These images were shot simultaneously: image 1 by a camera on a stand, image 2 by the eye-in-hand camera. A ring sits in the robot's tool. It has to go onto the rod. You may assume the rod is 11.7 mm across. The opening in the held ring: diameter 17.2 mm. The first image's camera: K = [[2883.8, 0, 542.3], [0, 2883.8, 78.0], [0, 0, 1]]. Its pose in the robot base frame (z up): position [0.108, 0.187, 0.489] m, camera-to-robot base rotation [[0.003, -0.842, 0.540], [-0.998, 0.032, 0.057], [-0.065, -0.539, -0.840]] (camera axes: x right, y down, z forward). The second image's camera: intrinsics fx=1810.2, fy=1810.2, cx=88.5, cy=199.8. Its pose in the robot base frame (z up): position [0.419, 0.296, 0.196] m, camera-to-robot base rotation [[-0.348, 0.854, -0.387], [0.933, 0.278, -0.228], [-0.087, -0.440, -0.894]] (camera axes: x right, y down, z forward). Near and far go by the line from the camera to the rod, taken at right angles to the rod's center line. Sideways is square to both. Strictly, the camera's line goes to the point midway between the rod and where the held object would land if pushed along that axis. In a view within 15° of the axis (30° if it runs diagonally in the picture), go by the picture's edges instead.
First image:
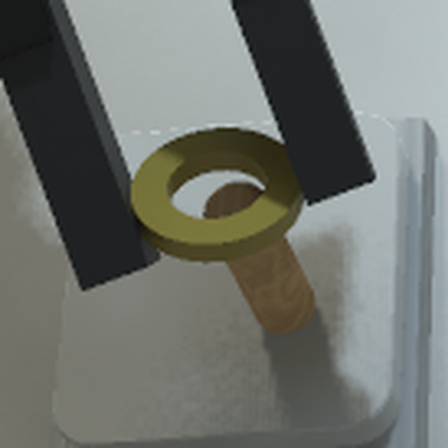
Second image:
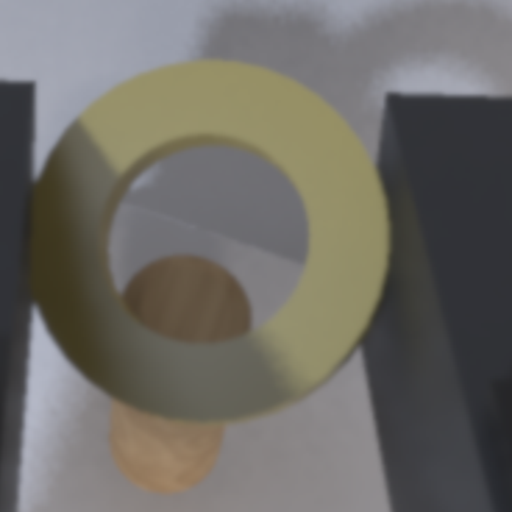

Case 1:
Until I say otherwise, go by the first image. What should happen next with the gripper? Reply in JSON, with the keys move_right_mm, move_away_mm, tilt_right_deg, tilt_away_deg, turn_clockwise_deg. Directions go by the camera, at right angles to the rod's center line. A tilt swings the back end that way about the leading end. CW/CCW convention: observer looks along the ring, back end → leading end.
{"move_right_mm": 2.1, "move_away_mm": 2.9, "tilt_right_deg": -14, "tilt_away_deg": -12, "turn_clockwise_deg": 0}
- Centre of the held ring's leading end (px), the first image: (219, 204)
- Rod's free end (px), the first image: (232, 204)
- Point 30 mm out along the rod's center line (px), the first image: (186, 115)
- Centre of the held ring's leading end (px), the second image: (210, 246)
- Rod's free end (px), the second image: (186, 308)
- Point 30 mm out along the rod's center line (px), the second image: (210, 157)
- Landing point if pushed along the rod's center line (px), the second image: (205, 274)
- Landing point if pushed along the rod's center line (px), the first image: (228, 221)

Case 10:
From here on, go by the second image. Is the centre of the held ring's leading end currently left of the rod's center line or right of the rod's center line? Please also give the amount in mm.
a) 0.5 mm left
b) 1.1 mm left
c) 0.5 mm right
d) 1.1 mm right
d

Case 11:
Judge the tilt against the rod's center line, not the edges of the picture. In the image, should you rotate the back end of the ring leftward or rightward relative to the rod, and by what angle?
Rightward, 9°

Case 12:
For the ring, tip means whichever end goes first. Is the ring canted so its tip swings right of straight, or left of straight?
Right
